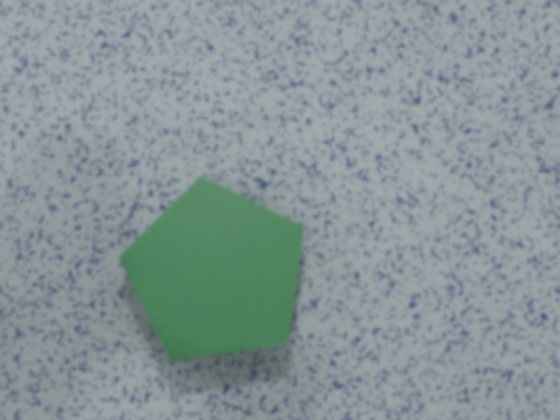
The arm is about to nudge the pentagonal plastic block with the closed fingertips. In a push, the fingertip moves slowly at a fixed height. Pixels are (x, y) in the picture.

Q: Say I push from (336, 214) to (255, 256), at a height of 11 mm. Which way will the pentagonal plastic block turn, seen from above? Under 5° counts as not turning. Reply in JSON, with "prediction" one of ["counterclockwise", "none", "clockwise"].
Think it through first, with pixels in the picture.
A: In the picture, it goes mostly left.
The center of mass is at (216, 275).
The push's line passes through the center of mass.
Pushing left, through the center of mass, slides it with almost no turn.
Answer: {"prediction": "none"}
